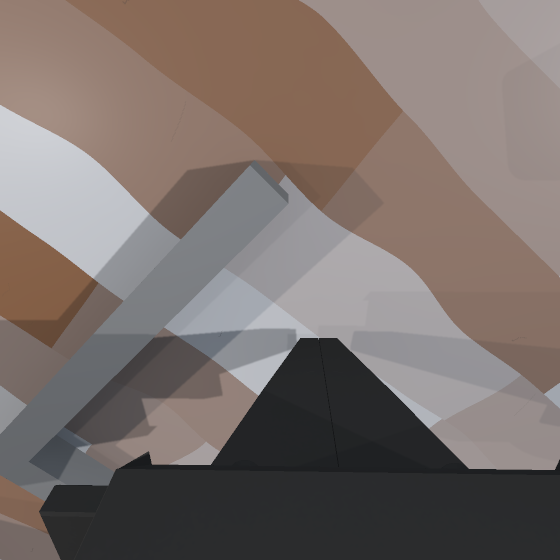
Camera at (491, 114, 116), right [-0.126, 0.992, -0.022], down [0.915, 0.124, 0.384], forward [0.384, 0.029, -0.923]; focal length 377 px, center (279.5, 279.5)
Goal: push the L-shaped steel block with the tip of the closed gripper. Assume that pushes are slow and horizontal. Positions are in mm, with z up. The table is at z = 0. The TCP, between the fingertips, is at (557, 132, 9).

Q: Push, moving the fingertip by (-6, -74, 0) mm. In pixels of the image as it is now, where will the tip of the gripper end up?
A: (93, 301)

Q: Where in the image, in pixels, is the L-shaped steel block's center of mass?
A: (109, 391)

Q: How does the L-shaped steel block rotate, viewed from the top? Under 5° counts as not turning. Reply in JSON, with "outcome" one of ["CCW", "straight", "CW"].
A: {"outcome": "CCW"}
